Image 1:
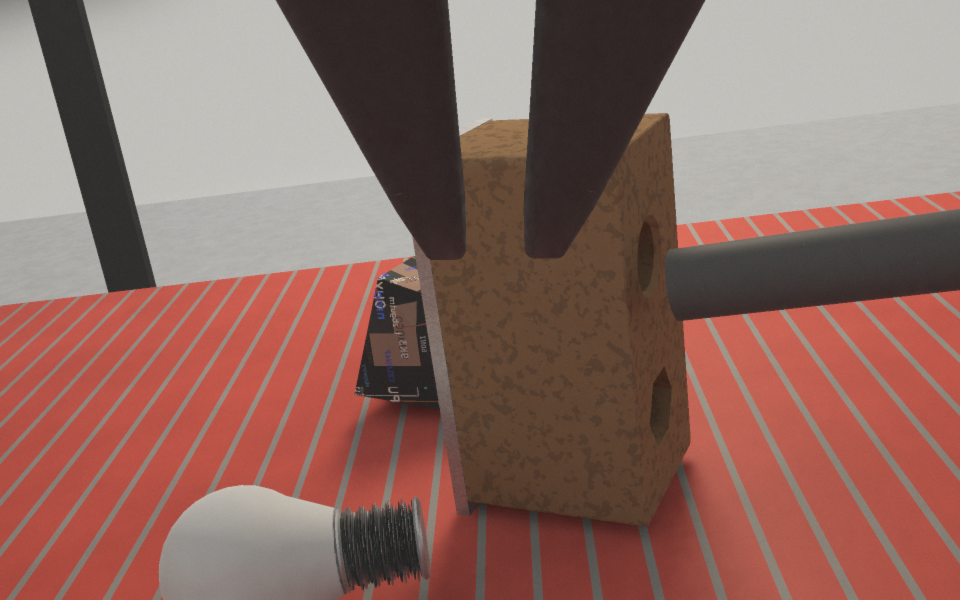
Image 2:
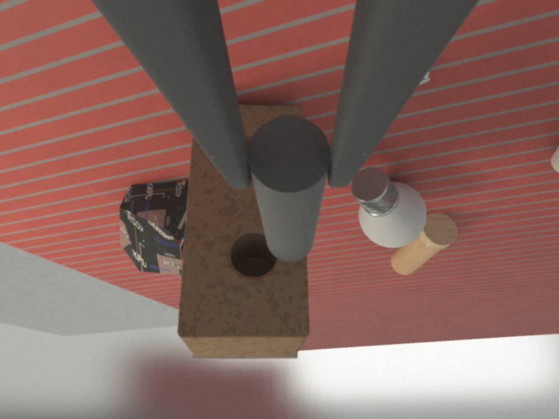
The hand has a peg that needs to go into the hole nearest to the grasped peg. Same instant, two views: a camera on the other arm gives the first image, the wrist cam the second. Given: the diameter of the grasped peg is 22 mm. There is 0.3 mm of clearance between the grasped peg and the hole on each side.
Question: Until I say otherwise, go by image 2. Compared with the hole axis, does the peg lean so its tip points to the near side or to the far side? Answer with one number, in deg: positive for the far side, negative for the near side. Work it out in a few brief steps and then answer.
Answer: If it were straight, the peg would be seen about 21° from end-on
It's seen about 13° from end-on
Its tail end leans 21 - 13 = 8° to the near side, so its tip points to the far side
=> 8
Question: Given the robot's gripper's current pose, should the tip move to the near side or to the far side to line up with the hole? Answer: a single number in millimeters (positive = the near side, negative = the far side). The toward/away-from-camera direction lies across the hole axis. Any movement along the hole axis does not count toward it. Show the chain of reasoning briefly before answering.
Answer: Image 2: tip at (290, 238), hole at (254, 253)
Image 1: tip at (675, 285), hole at (649, 256)
Let g be the gap along the axis, d the offset away from image 2's camera, and s the offset to the right in image 2
s ≈ 16.1 mm
In image 2 it looks 7.0 mm out along the axis: 0.33 g + 0.94 d - 0.1 s = 7.0
In image 1 it looks 7.8 mm out along the axis: 0.96 g + 0.07 d - 0.28 s = 7.8
Solving: g = 12.5 mm, d = 4.8 mm
=> 4.8
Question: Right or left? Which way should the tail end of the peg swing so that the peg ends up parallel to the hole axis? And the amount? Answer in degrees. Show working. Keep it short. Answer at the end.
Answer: Tip at (290, 238)
50 mm back along its center line: (289, 207)
If it were straight, that would be at (299, 189)
The difference has a component of 8.5 px left
At about 2.74 px/mm, that's 8.5 / 2.74 = 3.1 mm
Its tail end leans asin(3.1 / 50) = 4° that way, so its tip points right
=> right, 4°
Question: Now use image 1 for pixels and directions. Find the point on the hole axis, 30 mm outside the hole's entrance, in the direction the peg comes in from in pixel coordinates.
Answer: (744, 258)
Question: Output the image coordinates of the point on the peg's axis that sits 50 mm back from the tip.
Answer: (849, 263)
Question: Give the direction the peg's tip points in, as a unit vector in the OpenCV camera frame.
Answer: [-0.90, 0.12, 0.42]
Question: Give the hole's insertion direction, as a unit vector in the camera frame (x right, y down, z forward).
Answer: [-0.90, -0.04, 0.44]
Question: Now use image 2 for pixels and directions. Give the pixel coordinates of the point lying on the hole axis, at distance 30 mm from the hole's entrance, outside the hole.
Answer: (254, 230)
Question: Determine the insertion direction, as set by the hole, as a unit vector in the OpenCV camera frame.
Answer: [-0.06, 0.41, 0.91]
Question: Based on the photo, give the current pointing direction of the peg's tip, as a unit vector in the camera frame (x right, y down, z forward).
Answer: [0.02, 0.28, 0.96]
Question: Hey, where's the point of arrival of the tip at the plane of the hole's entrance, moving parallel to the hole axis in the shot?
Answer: (288, 247)
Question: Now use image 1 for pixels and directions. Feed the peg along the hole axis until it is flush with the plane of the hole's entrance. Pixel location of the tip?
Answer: (635, 283)
